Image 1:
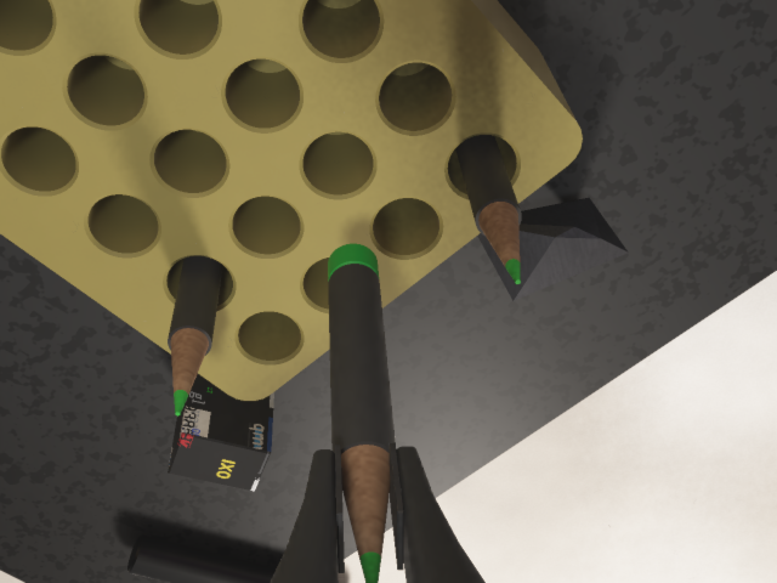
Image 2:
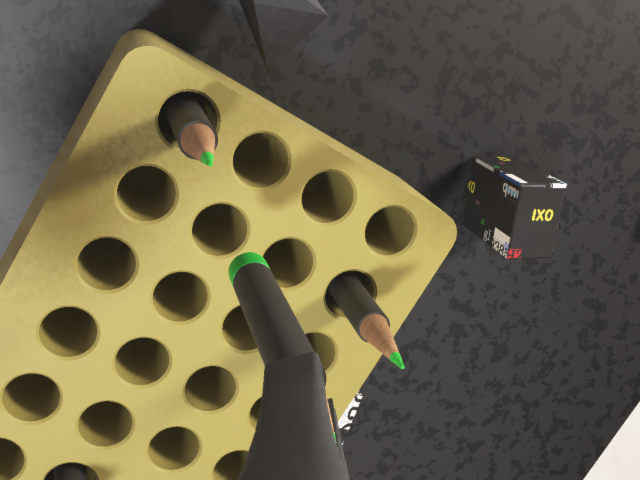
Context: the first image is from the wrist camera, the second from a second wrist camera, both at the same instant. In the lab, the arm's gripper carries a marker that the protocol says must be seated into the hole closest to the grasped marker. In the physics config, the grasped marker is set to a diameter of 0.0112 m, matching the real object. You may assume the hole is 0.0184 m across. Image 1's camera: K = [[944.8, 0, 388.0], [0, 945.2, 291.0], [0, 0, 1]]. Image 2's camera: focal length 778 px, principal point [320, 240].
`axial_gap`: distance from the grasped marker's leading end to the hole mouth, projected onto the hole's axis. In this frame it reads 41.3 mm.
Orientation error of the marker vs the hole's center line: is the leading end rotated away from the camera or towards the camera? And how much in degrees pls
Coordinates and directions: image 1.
0°
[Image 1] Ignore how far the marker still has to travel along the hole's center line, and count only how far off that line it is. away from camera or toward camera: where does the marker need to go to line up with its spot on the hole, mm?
toward camera, 2.7 mm
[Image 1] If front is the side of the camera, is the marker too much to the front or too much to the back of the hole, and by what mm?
Too much to the back, 2.7 mm.
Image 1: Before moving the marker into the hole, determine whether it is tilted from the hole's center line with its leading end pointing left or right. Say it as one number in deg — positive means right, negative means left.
0
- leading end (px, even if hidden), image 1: [352, 262]
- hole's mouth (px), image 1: [338, 165]
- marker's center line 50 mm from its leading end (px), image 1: [361, 414]
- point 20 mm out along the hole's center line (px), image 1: [340, 204]
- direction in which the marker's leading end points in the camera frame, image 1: [-0.06, -0.58, 0.81]
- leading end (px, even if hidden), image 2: [247, 269]
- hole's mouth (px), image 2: [220, 230]
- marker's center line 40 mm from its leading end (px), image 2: [277, 333]
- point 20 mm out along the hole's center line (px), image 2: [229, 252]
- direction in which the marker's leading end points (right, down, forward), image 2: [-0.26, -0.34, 0.90]
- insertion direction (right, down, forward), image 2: [-0.26, -0.34, 0.90]
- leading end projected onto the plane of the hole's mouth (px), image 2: [225, 222]
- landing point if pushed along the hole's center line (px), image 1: [347, 174]
